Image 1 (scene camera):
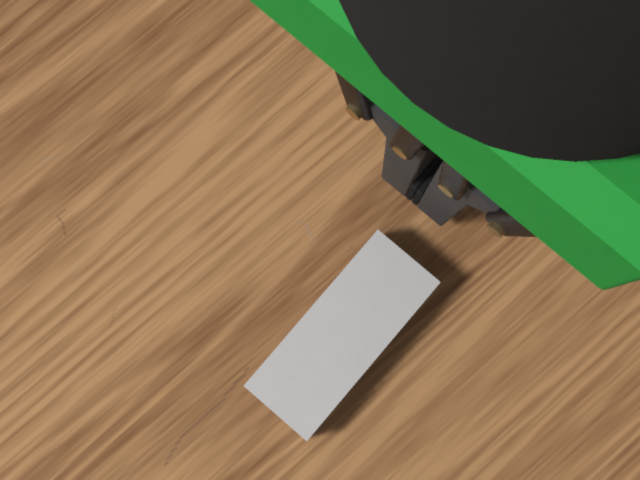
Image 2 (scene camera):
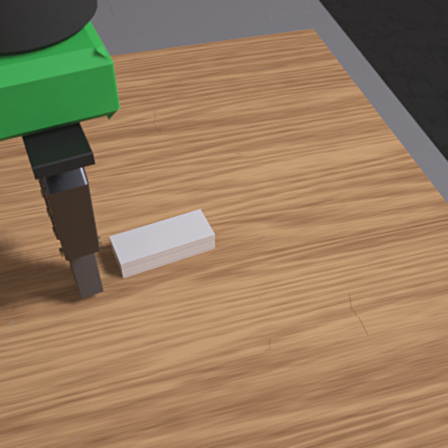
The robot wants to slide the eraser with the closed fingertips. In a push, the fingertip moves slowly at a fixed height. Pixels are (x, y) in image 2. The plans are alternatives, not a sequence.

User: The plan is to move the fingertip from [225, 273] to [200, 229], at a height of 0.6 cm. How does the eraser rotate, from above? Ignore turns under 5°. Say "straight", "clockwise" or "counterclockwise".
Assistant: counterclockwise

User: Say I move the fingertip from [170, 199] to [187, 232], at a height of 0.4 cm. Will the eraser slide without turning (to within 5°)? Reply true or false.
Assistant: false

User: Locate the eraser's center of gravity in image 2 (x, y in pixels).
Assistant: [163, 242]

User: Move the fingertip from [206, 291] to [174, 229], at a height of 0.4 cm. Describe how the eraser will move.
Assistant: It slides, and turns counterclockwise by about 50° (seen from above).

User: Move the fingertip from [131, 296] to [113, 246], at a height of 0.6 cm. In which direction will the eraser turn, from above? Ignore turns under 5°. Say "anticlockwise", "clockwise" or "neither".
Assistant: clockwise

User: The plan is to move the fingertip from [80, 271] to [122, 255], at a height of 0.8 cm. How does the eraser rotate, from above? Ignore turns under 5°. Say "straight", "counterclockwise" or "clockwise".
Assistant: straight

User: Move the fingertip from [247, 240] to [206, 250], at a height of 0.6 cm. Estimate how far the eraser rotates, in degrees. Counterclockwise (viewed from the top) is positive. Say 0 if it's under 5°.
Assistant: 0

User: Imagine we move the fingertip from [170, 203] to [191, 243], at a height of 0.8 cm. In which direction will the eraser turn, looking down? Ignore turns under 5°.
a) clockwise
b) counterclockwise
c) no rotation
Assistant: a

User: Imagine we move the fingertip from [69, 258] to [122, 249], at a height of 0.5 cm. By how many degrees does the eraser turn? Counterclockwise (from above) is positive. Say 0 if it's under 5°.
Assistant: 0

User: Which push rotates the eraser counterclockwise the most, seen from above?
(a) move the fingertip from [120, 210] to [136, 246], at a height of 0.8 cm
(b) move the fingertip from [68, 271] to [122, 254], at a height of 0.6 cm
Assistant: (a)
